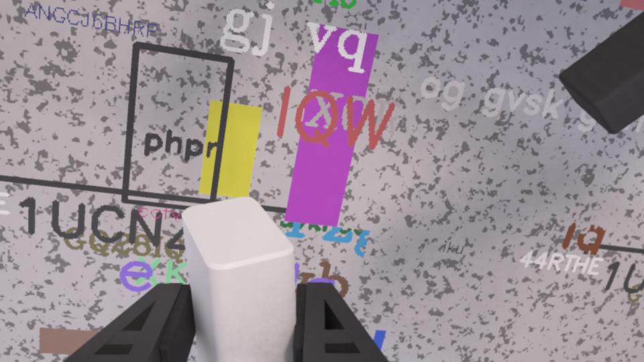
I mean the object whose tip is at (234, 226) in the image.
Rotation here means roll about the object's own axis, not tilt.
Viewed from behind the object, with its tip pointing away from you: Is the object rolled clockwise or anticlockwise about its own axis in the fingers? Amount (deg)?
24.4° clockwise

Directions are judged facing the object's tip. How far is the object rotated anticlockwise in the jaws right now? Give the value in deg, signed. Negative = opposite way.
24.4
